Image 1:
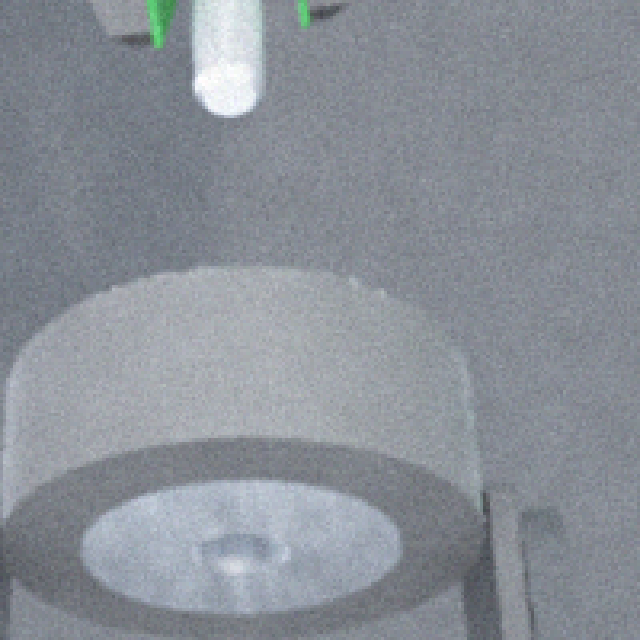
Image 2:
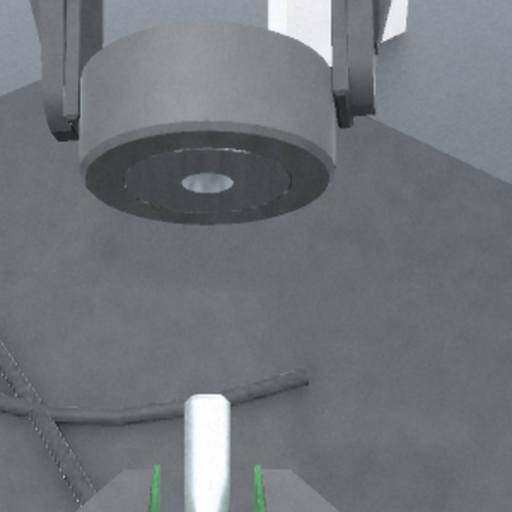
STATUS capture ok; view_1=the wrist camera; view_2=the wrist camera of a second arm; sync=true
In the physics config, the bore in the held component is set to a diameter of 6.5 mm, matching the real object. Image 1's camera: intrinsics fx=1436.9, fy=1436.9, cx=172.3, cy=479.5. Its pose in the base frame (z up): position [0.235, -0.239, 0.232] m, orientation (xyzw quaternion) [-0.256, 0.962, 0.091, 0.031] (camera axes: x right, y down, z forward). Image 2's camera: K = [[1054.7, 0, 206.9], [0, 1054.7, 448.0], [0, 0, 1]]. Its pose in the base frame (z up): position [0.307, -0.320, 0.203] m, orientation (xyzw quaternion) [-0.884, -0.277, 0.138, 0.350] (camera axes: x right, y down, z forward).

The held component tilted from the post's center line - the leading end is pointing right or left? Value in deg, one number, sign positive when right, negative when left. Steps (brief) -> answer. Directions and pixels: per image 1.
Leading end at (236, 393)
10 mm back along its center line: (239, 519)
If it were straight, that would be at (239, 519)
The difference has a component of 0.0 px left
At about 14.73 px/mm, that's 0.0 / 14.73 = 0.0 mm
Its rear end leans asin(0.0 / 10) = 0° that way
Answer: 0
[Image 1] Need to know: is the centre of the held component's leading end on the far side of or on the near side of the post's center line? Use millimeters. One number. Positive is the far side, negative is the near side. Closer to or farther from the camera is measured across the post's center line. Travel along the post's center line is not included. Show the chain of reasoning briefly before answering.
Image 1: leading end at (236, 393), post at (229, 97)
Image 2: leading end at (207, 183), post at (207, 397)
Let g be the gap along the axis, d the offset away from image 1's camera, and s the offset to the right in image 1
s ≈ 0.0 mm
In image 1 it looks 20.3 mm out along the axis: 0.74 g + 0.67 d = 20.3
In image 2 it looks 27.0 mm out along the axis: 0.98 g - 0.18 d - 0.03 s = 27.0
Solving: g = 27.5 mm, d = -0.1 mm
Answer: -0.1
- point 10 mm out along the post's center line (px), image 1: (232, 197)
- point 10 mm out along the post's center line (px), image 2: (207, 317)
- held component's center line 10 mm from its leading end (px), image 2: (207, 108)
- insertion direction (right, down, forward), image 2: [0.00, 0.99, -0.13]
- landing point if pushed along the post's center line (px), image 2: (207, 397)
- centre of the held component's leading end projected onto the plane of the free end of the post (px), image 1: (229, 97)
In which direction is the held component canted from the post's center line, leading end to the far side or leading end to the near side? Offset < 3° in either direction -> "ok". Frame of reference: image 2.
ok
